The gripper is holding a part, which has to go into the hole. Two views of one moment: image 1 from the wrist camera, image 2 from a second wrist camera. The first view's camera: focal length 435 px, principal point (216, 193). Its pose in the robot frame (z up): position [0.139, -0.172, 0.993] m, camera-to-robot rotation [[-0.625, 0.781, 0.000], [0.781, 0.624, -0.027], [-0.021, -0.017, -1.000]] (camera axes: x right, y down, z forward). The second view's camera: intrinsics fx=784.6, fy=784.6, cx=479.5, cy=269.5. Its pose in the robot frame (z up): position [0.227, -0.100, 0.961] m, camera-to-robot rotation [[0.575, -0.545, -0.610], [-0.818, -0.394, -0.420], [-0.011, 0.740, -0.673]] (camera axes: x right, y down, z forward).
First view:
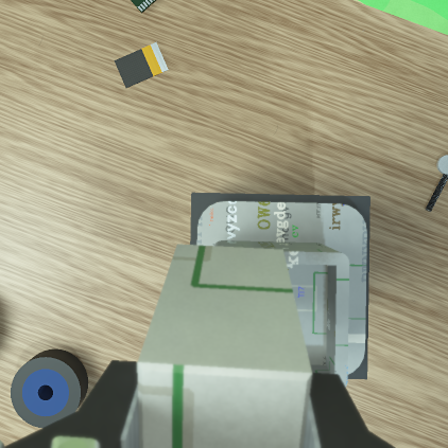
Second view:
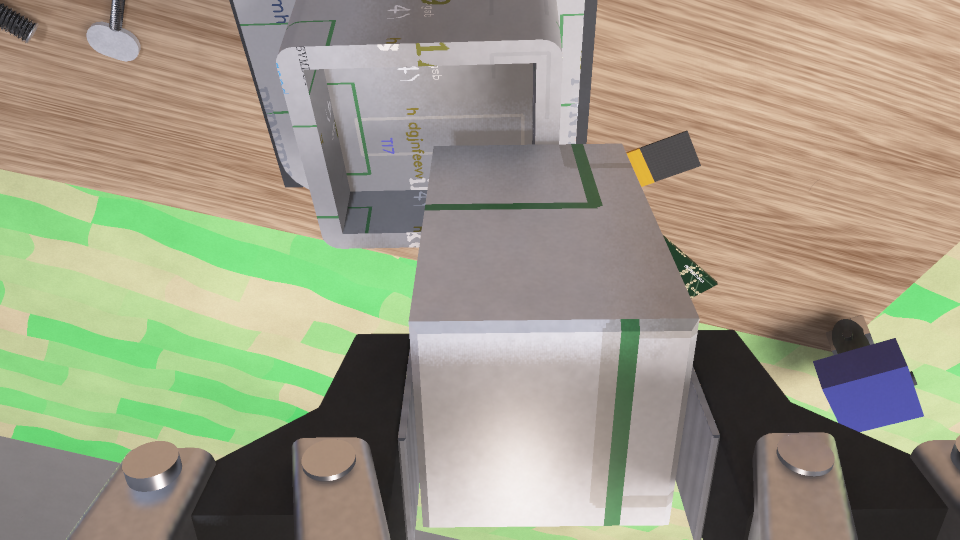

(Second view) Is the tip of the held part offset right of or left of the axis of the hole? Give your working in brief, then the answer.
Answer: Tip at (526, 226), hole at (429, 157)
Gap along the axis ≈ 6.5 mm
Pushed straight in, it lands at (524, 198)
Its miss has a component of 96.3 px right
Scale that way ≈ 6.15 px/mm
Offset = 96.3 / 6.15 = 15.7 mm
Final answer: Right

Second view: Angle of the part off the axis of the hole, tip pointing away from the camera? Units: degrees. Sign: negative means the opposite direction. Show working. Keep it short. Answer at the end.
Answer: If it were straight, the part would be seen about 45° from end-on
It's seen about 27° from end-on
Its tail end leans 45 - 27 = 18° toward the camera, so its tip points away from the camera
Final answer: 18

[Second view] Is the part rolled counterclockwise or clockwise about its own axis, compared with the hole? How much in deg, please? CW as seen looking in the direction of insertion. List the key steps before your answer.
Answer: Across its tip, its midline runs from (443, 227) to (609, 225)
Matched to the hole, that would run from (443, 229) to (609, 223)
So it's rolled about 1° clockwise
Final answer: Clockwise, 1°

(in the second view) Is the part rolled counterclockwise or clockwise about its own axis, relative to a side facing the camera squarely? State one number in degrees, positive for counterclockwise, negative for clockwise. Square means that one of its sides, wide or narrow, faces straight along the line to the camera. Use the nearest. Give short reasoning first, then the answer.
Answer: Across its tip, its midline runs from (443, 227) to (609, 225)
Square to the camera, that would run from (444, 236) to (609, 216)
So it's rolled about 7° clockwise
Final answer: -7

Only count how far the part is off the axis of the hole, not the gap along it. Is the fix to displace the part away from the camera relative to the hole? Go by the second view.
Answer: No

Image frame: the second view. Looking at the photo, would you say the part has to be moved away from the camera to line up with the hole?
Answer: No
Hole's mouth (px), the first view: (278, 320)
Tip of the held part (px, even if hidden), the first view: (227, 292)
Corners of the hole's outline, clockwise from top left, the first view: (222, 262), (336, 265), (334, 379), (220, 376)
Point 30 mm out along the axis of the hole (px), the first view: (294, 357)
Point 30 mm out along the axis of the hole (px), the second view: (417, 302)
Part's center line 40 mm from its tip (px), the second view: (543, 379)
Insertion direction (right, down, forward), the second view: [0.01, -0.74, 0.67]
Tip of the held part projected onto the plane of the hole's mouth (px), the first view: (227, 287)
